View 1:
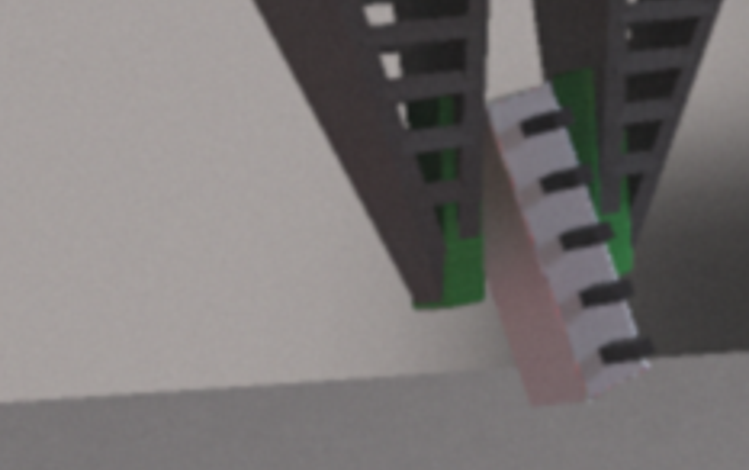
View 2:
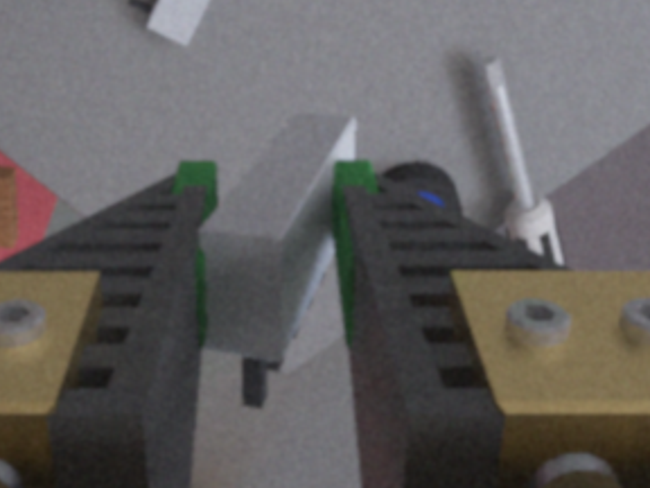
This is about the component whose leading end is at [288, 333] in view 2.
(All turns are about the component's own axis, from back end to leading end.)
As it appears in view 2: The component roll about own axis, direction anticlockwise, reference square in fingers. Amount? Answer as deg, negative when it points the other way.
-15

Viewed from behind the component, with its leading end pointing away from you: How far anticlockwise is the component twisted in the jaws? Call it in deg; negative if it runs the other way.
-15

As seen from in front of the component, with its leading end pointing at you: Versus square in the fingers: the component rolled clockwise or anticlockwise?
Anticlockwise

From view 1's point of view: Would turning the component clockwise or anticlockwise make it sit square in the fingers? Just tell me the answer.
Clockwise
